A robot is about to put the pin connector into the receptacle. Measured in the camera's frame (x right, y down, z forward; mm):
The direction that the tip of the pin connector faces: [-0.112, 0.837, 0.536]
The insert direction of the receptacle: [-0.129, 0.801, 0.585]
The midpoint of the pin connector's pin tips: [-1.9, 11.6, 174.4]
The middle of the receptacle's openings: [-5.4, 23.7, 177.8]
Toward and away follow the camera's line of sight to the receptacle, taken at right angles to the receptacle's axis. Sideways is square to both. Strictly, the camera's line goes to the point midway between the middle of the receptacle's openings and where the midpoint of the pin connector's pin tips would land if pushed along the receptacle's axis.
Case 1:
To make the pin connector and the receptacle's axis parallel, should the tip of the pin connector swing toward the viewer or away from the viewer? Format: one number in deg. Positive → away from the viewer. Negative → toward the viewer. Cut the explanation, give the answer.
3
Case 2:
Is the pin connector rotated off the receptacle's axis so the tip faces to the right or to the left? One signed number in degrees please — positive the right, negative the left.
1
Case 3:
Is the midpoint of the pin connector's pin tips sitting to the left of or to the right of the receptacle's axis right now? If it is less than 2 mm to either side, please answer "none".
none
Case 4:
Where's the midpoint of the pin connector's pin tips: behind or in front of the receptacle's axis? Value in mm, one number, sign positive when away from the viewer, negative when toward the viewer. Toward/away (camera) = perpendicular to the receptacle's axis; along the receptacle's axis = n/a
4.5
